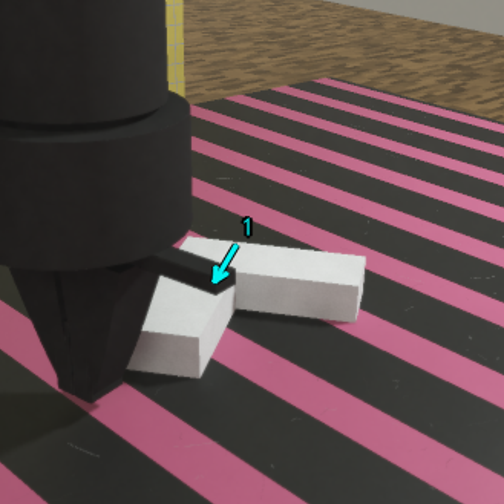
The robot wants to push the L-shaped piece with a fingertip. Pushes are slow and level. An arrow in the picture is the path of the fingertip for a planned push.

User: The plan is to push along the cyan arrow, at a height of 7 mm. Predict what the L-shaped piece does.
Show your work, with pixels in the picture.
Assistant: The push goes from [235, 246] to [214, 281].
In the picture, it goes mostly down.
The center of mass is at [236, 292]. Projected to the push's height, it's at [236, 297].
The push's line passes left of the center of mass.
Pushing down, left of the center of mass, turns it counterclockwise.
Answer: It slides, and turns counterclockwise by about 10° (seen from above).
